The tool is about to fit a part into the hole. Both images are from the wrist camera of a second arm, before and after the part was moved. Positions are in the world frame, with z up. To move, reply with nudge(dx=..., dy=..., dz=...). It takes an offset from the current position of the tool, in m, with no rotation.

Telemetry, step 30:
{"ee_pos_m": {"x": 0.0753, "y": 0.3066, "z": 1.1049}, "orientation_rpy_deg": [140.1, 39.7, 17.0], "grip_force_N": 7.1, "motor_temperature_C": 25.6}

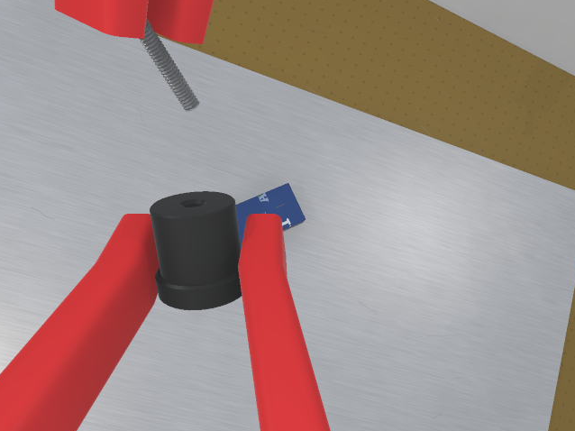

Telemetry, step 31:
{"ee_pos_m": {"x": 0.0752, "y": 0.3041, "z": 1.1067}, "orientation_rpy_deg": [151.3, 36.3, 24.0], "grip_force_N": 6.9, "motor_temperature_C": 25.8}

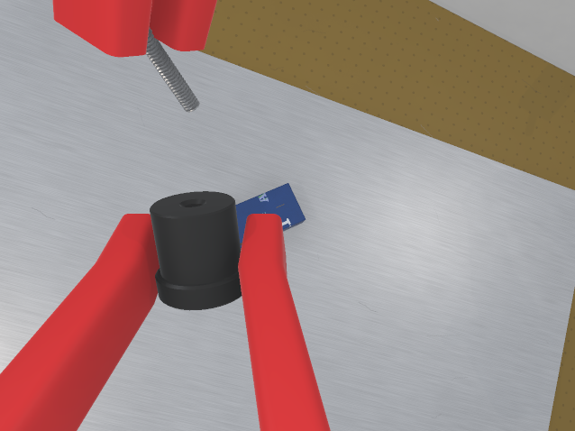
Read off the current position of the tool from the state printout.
{"x": 0.0752, "y": 0.3041, "z": 1.1067}
